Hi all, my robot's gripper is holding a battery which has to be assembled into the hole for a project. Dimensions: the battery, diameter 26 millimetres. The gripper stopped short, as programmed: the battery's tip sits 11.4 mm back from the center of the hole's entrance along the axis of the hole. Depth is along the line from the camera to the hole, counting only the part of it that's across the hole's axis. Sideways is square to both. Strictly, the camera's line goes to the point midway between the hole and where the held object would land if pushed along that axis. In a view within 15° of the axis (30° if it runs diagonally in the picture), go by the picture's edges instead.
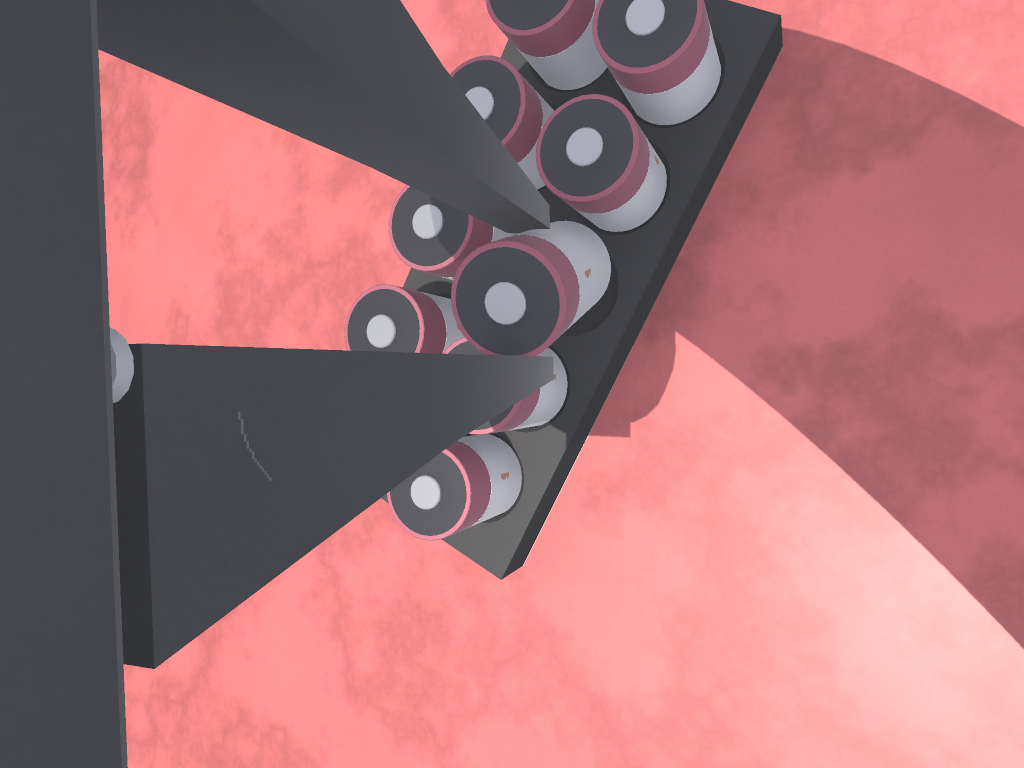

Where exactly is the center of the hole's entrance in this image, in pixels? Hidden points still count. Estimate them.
(570, 287)
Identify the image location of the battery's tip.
(564, 268)
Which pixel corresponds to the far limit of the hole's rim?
(532, 270)
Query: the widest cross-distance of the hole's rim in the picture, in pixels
91 px
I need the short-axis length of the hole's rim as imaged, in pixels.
84 px
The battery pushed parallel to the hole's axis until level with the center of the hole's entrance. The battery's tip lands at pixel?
(577, 274)
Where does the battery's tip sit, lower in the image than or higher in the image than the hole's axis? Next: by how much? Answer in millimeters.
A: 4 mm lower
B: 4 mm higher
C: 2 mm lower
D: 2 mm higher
B
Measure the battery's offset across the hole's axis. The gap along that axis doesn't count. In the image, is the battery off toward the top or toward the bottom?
Top
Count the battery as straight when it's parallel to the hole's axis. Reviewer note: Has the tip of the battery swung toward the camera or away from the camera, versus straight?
The tip has swung 11° away from the camera.
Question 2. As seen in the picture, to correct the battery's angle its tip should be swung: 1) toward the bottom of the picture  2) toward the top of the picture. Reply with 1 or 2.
1
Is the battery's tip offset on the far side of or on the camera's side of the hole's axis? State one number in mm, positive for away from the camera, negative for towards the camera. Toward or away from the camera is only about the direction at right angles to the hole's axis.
0
